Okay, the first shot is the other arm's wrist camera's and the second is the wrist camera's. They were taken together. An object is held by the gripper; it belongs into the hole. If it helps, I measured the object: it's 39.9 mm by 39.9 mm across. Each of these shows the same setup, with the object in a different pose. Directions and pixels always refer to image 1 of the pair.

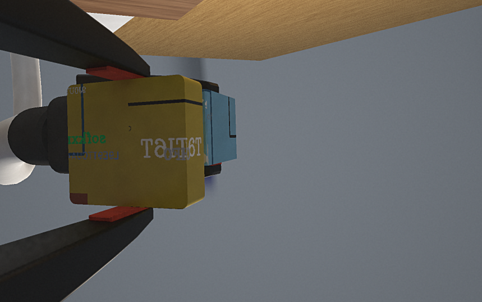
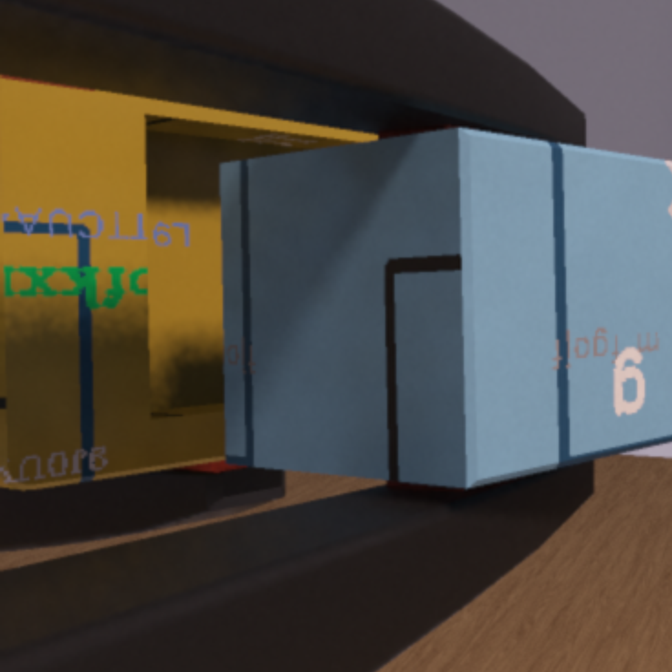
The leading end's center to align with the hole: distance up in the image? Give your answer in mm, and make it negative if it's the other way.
-6.8
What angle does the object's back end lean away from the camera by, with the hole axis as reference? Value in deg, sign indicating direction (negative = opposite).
0
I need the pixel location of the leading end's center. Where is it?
(172, 128)
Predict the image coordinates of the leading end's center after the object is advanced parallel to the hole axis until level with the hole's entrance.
(159, 128)
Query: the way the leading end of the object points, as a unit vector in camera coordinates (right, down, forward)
[-0.30, 0.00, -0.95]

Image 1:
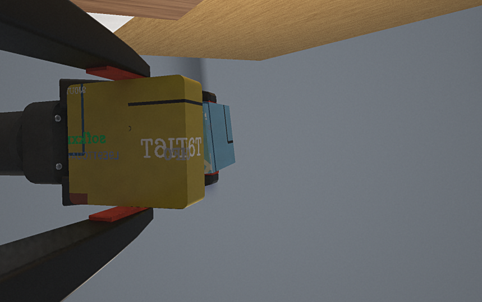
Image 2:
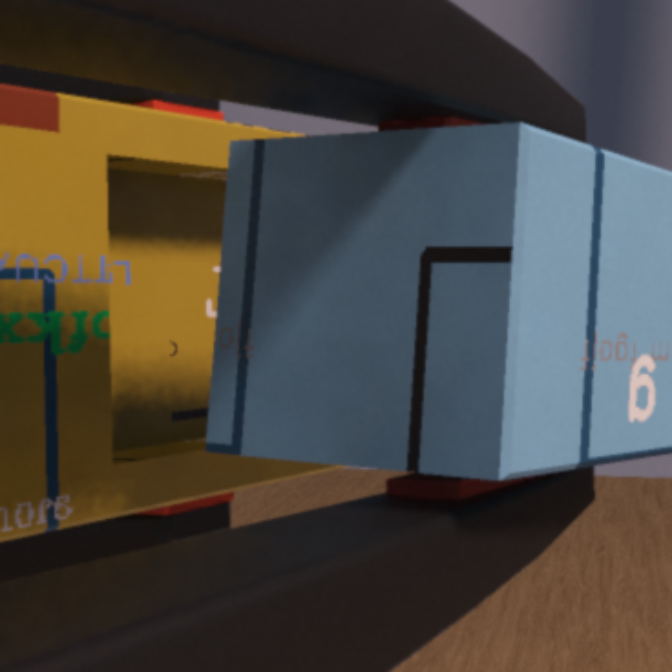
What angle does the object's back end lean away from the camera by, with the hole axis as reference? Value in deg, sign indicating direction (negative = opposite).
3
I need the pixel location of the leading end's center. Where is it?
(175, 140)
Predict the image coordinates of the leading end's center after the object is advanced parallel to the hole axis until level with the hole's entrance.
(153, 141)
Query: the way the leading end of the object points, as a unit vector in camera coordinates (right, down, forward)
[-0.25, 0.04, -0.97]

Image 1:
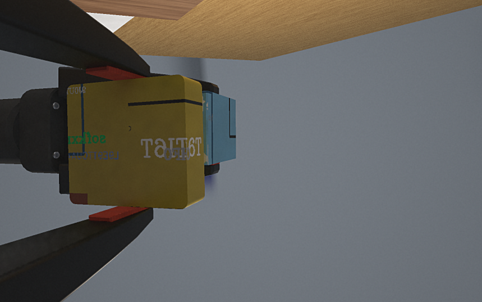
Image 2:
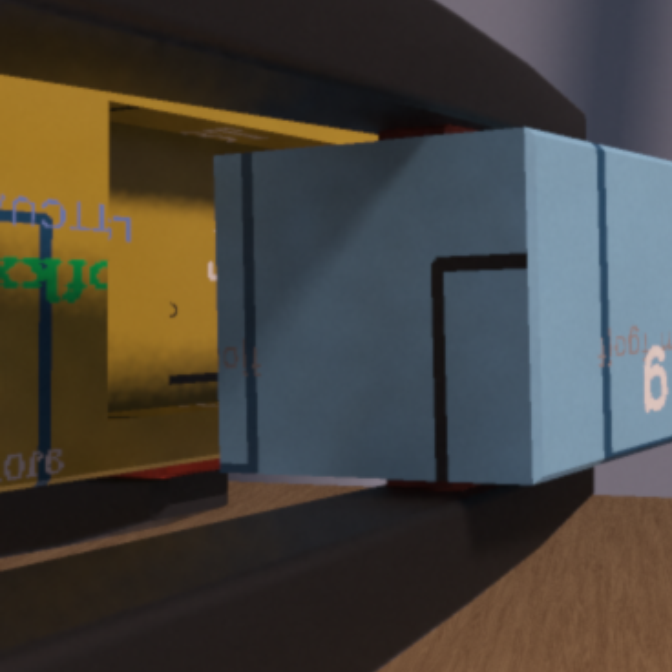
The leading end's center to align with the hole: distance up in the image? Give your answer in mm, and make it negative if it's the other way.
-7.0
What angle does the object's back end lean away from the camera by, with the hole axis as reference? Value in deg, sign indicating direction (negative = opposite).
0
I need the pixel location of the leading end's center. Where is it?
(174, 128)
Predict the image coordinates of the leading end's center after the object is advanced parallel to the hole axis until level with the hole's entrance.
(156, 127)
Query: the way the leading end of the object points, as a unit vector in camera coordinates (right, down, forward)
[-0.30, 0.00, -0.95]

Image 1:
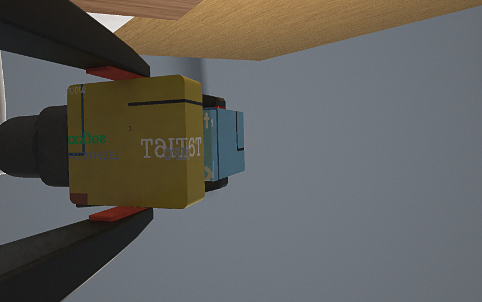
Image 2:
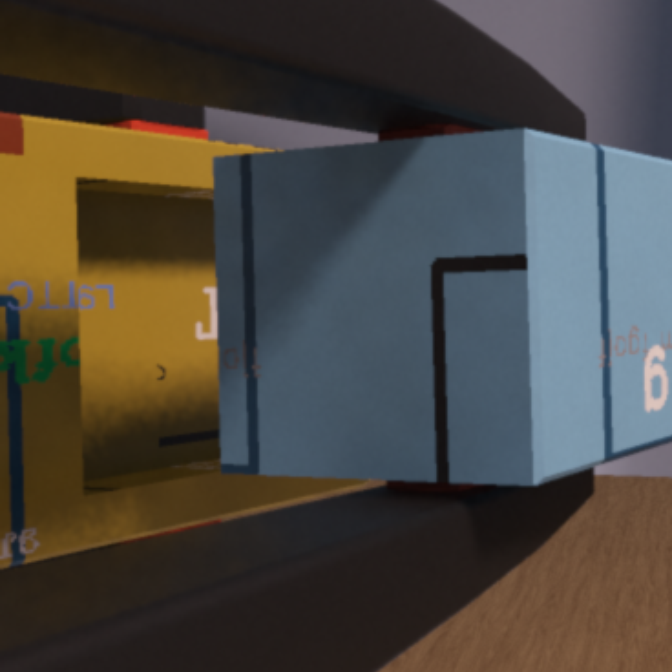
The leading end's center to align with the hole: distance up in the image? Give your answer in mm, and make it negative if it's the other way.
2.3
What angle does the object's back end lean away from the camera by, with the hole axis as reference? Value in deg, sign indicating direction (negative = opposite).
-4
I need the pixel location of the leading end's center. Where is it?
(180, 144)
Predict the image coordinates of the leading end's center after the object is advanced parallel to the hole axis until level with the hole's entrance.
(160, 146)
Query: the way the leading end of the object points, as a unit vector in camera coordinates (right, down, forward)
[-0.36, 0.01, -0.93]

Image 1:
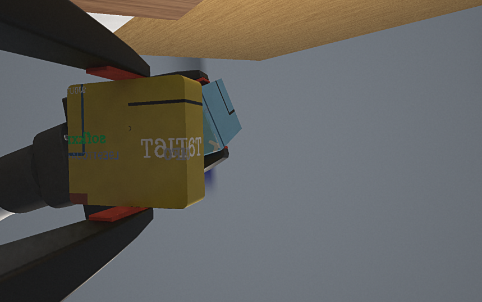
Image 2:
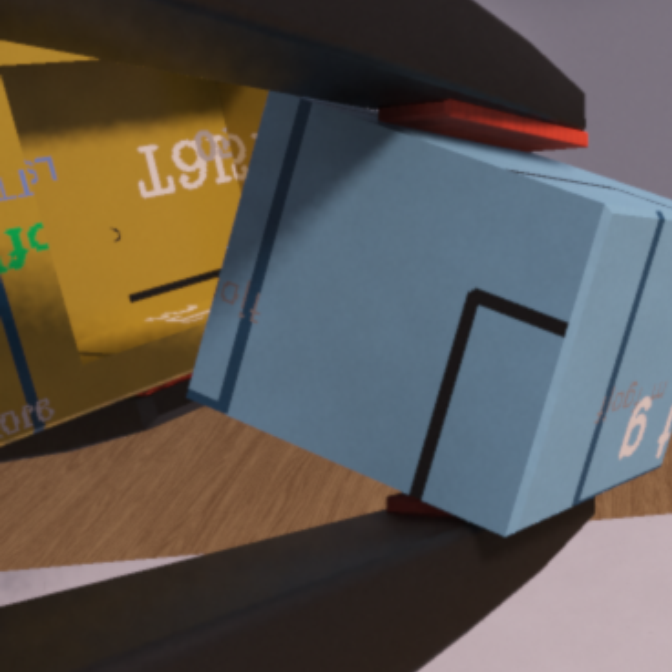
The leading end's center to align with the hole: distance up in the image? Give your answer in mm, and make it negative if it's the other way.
-6.2
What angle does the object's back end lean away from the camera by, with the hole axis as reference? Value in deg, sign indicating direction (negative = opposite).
1
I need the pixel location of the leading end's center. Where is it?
(180, 130)
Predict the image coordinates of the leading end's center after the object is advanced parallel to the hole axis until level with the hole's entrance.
(145, 129)
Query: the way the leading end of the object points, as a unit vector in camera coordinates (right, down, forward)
[-0.26, 0.30, -0.92]

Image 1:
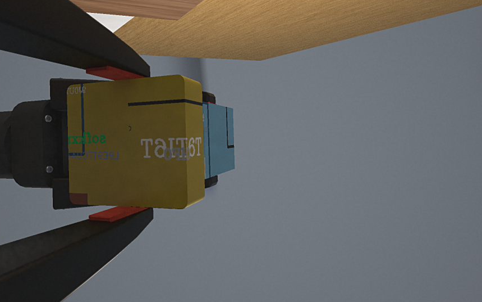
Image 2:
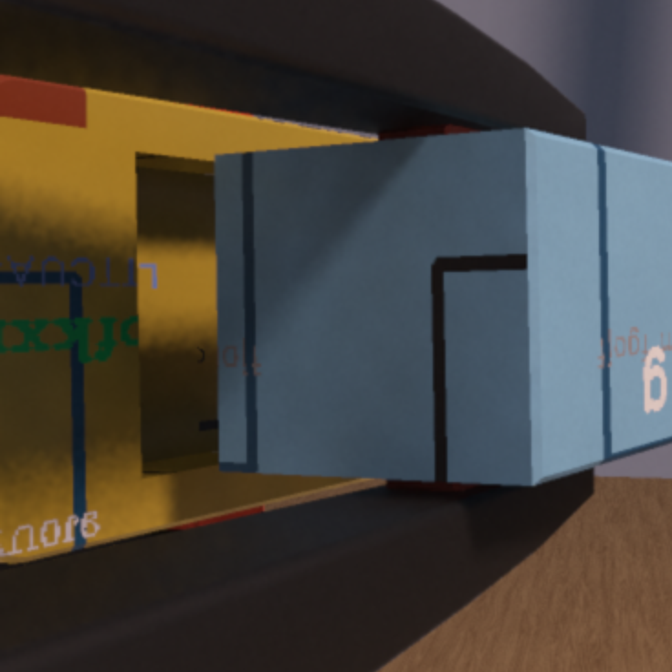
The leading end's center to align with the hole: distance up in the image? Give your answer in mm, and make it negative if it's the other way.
0.0
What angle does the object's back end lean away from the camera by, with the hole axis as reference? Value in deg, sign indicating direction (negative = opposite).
0
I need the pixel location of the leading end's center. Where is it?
(169, 141)
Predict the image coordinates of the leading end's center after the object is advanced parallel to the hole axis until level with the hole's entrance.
(157, 141)
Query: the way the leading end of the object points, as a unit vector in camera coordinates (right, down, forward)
[-0.30, 0.01, -0.95]
